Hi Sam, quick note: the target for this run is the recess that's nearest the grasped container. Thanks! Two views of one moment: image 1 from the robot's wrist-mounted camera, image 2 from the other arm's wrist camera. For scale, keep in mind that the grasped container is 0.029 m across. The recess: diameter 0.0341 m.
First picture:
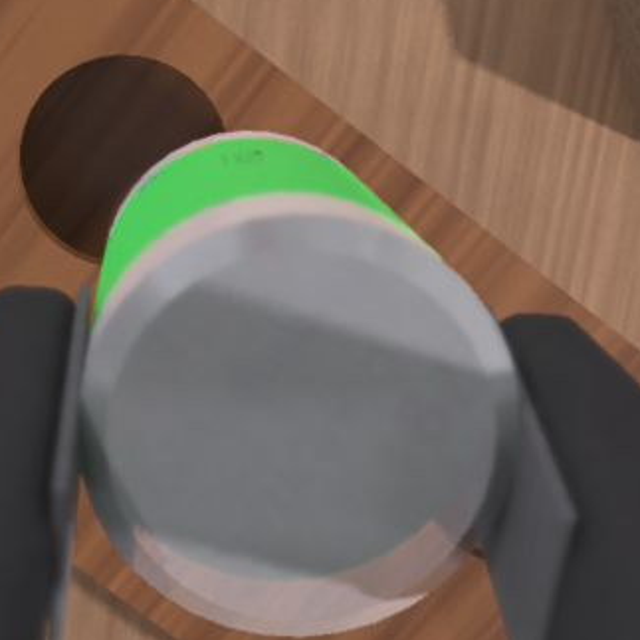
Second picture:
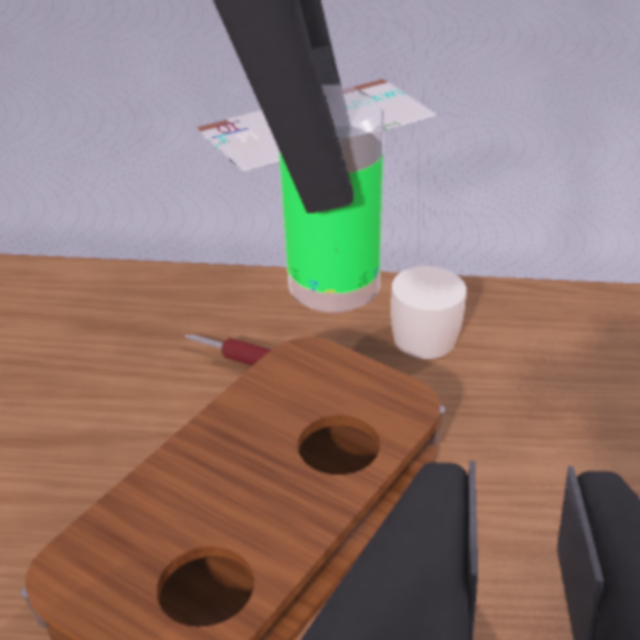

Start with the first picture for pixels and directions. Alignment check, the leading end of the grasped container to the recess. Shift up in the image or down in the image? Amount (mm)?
1 mm up
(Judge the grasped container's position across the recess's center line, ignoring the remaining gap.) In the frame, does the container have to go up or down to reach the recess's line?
It has to go up in the frame.
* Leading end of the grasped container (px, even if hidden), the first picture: (245, 270)
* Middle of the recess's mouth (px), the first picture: (122, 163)
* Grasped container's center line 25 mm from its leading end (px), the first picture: (262, 324)
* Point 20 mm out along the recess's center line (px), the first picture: (120, 179)
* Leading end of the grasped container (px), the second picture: (334, 288)
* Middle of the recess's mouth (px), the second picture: (338, 444)
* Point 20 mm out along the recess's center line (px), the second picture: (338, 409)
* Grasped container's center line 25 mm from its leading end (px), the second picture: (332, 218)
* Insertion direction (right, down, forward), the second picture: [-0.05, 0.65, 0.76]
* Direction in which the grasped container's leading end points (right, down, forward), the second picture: [-0.05, 0.65, 0.76]
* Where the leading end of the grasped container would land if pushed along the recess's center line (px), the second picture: (338, 470)
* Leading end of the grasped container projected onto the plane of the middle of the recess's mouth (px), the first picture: (212, 168)
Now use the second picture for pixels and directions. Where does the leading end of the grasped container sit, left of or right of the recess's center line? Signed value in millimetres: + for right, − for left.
0
